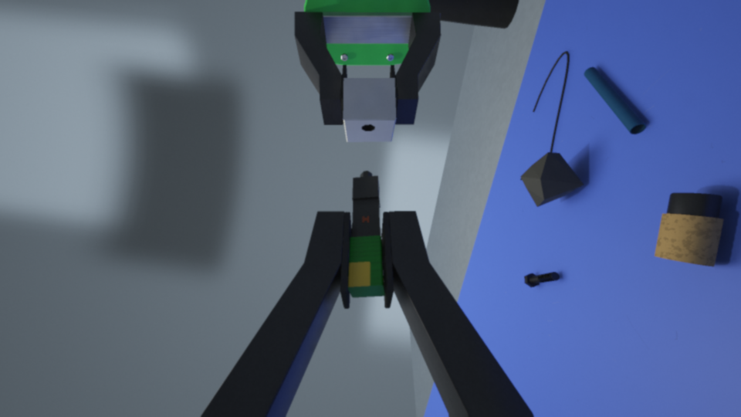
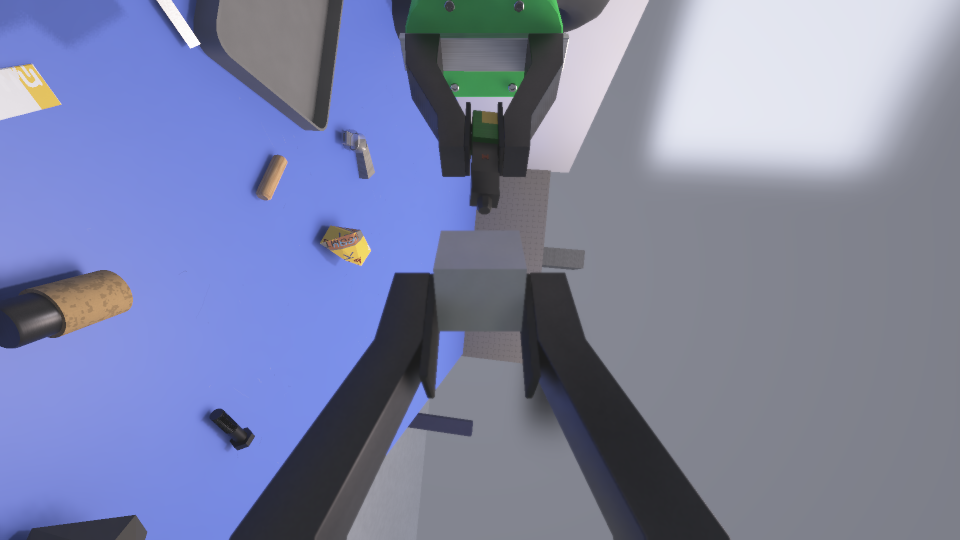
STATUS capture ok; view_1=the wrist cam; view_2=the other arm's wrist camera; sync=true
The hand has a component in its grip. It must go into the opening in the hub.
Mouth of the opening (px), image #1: (368, 128)
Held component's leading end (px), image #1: (366, 174)
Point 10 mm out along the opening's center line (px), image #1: (368, 147)
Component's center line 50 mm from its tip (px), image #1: (366, 283)
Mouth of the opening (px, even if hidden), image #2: (481, 249)
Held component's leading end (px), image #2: (484, 210)
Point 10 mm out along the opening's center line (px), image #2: (481, 234)
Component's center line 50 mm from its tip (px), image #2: (484, 124)
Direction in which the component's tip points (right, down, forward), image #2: [0.00, 0.85, -0.53]
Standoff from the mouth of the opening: 24 mm
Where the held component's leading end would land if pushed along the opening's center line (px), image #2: (485, 242)
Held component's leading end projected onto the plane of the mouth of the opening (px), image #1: (366, 125)
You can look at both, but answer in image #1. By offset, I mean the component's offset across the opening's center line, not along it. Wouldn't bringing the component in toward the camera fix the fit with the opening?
No
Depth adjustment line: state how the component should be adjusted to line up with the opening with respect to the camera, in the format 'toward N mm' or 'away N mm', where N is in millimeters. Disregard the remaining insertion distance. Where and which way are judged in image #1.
away 2 mm
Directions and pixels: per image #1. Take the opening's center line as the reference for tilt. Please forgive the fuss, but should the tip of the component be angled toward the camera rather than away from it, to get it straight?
Yes
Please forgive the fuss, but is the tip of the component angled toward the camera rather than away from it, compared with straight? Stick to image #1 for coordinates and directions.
No
